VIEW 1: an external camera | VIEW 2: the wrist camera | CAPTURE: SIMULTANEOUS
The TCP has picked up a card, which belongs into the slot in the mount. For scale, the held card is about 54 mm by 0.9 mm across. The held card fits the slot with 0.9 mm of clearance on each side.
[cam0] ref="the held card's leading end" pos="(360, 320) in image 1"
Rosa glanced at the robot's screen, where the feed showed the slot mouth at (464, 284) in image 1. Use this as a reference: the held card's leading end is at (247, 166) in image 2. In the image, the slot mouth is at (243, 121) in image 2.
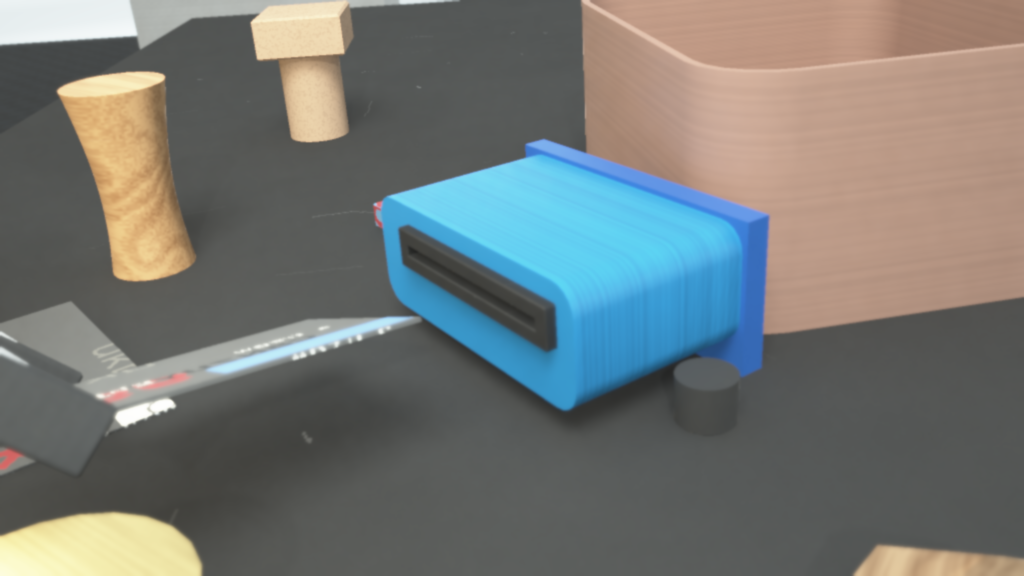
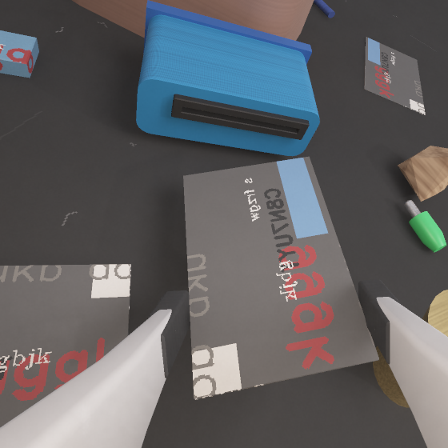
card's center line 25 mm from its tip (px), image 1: (255, 350)
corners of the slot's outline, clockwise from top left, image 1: (406, 245), (533, 319), (534, 330), (407, 255)
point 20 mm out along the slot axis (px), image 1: (391, 309)
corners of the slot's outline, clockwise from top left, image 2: (182, 107), (299, 129), (297, 133), (181, 112)
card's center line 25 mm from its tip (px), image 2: (256, 212)
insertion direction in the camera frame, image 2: [-0.11, -0.82, 0.56]
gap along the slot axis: 28.0 mm
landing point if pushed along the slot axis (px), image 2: (243, 121)
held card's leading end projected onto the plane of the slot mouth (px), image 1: (465, 283)
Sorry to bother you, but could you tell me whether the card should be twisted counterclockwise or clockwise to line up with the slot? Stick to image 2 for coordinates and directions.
Clockwise
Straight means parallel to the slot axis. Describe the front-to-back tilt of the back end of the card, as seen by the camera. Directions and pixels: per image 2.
Leaning toward the camera
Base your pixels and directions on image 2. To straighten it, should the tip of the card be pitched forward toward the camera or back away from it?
The tip should be pitched forward toward the camera.
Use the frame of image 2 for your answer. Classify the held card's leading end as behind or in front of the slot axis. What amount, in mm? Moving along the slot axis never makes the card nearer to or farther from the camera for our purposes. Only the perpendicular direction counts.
0.1 mm in front
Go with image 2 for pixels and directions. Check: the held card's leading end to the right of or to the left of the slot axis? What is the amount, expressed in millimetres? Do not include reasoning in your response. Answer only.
0.3 mm right
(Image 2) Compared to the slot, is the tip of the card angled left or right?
Left.
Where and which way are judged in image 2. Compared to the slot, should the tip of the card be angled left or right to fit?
Right.
